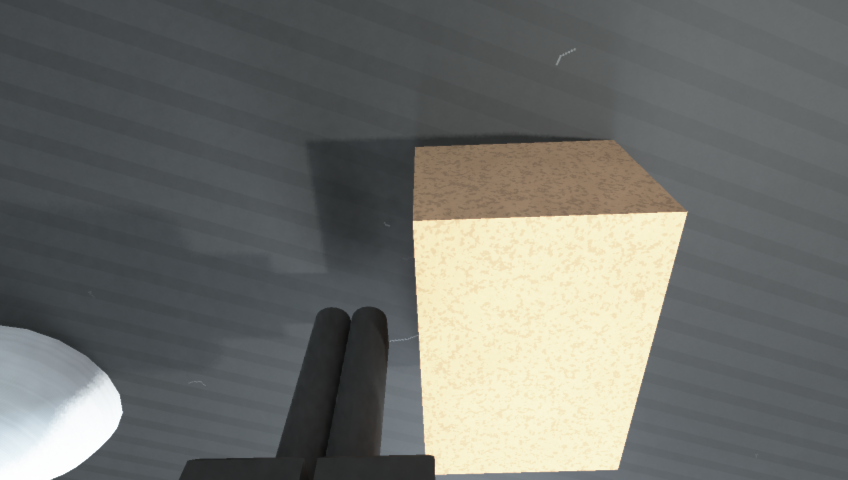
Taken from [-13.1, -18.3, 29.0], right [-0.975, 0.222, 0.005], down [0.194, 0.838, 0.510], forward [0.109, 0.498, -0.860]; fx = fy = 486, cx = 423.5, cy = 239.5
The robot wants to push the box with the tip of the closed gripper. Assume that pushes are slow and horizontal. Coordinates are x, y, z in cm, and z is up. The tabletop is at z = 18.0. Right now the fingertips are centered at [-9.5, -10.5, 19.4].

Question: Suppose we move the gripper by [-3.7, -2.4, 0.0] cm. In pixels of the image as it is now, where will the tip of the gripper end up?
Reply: [482, 225]

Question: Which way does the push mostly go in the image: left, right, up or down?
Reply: right

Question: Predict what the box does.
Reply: It slides, and turns clockwise by about 30° (seen from above).

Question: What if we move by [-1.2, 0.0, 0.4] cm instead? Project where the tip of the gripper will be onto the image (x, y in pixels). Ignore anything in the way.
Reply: [396, 334]

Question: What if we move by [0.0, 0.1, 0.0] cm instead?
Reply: [354, 336]
